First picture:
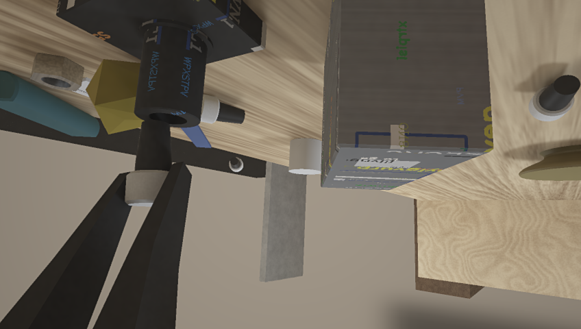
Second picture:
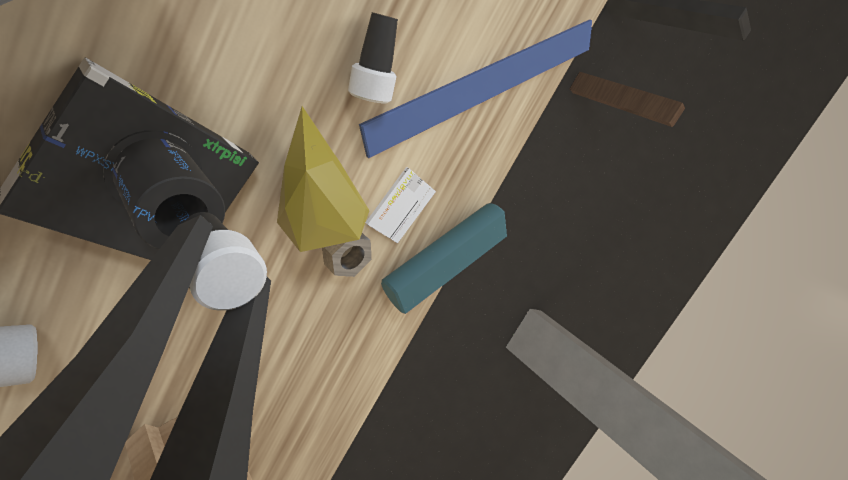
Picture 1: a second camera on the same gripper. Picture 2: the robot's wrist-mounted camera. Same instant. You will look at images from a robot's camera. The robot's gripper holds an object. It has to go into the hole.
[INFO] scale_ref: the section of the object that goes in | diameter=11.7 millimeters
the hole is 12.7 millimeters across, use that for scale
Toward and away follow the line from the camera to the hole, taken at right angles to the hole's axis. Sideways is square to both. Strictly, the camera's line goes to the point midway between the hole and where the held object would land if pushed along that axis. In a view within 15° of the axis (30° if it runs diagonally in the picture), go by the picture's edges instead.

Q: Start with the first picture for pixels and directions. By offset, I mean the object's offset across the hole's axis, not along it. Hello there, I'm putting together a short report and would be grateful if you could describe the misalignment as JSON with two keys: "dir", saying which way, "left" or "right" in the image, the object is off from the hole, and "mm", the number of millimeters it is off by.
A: {"dir": "left", "mm": 3.7}
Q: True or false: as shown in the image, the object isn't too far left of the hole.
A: False
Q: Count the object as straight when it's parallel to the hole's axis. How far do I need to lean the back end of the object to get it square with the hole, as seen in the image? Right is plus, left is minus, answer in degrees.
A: -4°
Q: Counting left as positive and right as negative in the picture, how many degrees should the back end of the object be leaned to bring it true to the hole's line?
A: 4°
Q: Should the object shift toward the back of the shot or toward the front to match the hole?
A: Toward the front
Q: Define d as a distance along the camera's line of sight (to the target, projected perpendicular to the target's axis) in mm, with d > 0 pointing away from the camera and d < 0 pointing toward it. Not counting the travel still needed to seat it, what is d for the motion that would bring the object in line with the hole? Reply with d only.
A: -3.9
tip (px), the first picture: (156, 124)
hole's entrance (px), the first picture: (168, 118)
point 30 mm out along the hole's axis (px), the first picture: (158, 205)
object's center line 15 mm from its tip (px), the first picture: (154, 166)
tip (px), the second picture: (201, 228)
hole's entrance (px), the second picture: (182, 216)
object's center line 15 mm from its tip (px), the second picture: (216, 254)
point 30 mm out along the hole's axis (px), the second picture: (220, 277)
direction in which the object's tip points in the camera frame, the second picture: [-0.56, -0.44, 0.70]
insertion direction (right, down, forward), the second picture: [-0.61, -0.48, 0.63]
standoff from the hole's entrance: 0.16 cm
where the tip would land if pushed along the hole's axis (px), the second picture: (200, 225)
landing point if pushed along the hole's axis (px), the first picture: (156, 120)
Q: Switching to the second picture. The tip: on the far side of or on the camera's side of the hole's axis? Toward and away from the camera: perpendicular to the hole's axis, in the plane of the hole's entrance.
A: far side
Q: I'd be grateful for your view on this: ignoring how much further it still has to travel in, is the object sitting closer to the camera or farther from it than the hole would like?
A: farther
